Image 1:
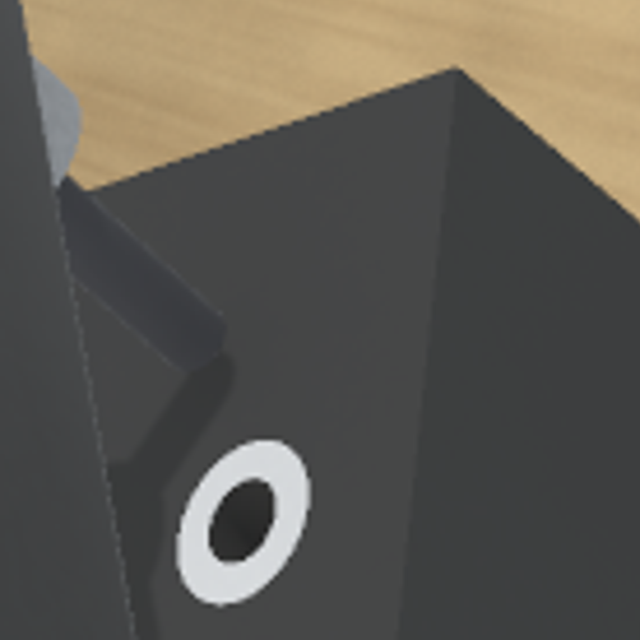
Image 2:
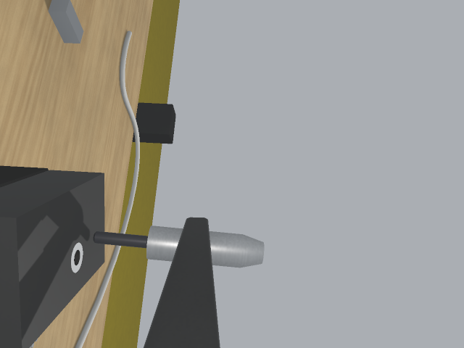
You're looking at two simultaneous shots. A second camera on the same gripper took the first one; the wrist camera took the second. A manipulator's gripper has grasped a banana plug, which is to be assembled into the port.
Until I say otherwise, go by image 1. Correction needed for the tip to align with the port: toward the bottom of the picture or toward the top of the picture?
Down

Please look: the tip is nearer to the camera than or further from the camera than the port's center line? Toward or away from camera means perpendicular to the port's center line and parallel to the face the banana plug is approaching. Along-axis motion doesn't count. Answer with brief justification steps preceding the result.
Image 1: tip at [204, 346], port at [242, 521]
Image 2: tip at [94, 237], port at [77, 257]
Let g be the gap along the axis, d the offset away from image 1's camera, and s the offset downward in image 1
s ≈ -6.4 mm
In image 1 it looks 6.7 mm out along the axis: 0.76 g + 0.65 d + 0.02 s = 6.7
In image 2 it looks -6.9 mm across the axis (down is positive): -0.98 d - 0.22 s = -6.9
Solving: g = 1.7 mm, d = 8.5 mm
=> Further

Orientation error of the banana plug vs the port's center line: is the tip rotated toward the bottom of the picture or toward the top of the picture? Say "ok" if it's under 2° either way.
Down

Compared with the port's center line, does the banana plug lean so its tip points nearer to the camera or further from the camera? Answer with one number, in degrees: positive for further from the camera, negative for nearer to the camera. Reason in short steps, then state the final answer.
If it were straight, the banana plug would be seen about 52° from end-on
It's seen about 52° from end-on
Its tail end leans 52 - 52 = 0°
=> 0
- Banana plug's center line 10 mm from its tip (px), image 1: [94, 248]
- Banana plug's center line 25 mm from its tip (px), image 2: [170, 244]
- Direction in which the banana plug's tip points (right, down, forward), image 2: [-0.99, -0.10, -0.02]
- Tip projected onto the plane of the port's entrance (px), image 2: [89, 236]
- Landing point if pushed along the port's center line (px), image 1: [224, 361]
